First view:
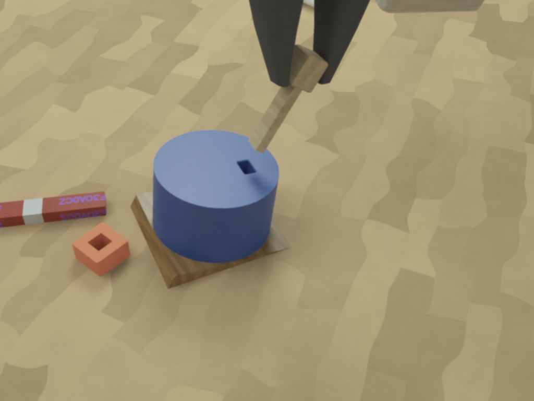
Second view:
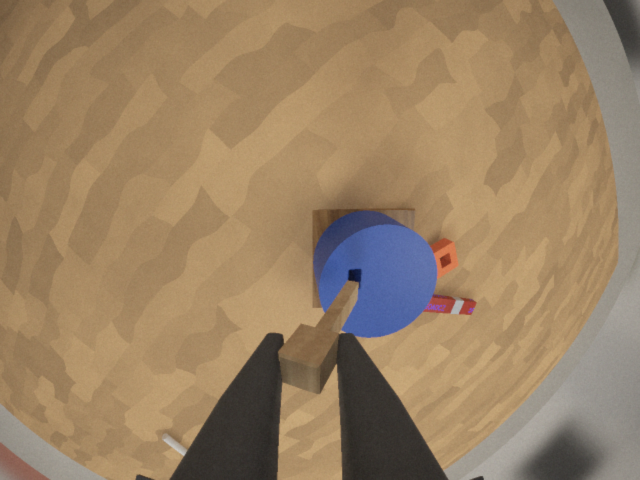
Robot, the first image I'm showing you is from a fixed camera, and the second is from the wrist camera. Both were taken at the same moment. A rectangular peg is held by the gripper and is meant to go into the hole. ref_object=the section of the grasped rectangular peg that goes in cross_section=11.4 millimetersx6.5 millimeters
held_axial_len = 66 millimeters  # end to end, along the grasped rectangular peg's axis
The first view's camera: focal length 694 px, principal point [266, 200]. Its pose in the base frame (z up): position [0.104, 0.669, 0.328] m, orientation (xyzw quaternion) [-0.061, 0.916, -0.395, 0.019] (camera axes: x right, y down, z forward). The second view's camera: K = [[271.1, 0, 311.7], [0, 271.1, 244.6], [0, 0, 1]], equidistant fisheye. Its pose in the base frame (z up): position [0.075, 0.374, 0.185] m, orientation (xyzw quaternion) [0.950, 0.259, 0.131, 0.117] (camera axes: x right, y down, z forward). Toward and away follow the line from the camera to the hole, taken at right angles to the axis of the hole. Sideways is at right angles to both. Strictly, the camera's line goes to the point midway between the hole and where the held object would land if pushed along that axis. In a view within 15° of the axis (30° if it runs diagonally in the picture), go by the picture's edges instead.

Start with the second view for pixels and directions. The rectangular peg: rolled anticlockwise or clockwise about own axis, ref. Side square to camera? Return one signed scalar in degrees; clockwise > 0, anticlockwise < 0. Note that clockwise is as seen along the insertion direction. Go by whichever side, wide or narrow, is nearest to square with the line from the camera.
-23

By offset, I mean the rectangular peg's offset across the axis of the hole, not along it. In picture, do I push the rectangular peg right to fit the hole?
Yes

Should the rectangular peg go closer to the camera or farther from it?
Farther

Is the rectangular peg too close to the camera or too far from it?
Too close

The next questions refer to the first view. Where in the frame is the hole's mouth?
[246, 166]

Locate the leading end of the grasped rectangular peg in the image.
[255, 147]

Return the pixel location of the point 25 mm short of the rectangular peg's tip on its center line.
[276, 112]

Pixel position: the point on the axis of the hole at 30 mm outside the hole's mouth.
[251, 127]

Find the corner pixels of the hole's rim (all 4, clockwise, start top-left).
[236, 161], [248, 159], [256, 171], [244, 174]

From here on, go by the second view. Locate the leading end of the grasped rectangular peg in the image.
[352, 290]

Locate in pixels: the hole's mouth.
[354, 279]

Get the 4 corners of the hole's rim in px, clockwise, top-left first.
[348, 269], [361, 269], [360, 288], [347, 289]

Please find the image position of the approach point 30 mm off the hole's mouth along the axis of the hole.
[367, 304]

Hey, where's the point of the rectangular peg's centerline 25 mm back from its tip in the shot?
[337, 315]

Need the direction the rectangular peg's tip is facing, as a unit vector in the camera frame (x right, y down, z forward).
[0.40, -0.32, 0.86]

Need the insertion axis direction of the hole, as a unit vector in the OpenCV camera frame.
[-0.07, -0.30, 0.95]

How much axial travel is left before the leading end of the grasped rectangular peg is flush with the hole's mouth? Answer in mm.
14.3 mm

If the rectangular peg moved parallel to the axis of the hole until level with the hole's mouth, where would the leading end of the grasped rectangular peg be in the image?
[347, 279]

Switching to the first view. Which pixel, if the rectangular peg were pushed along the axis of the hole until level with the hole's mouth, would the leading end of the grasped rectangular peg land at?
[253, 165]

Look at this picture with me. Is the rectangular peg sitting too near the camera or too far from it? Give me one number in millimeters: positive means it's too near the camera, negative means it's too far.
-2.1 mm

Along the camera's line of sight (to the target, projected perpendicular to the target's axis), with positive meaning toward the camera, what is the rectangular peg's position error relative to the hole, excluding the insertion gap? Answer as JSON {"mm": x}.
{"mm": -2.1}

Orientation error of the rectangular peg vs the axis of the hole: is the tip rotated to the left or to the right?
Left
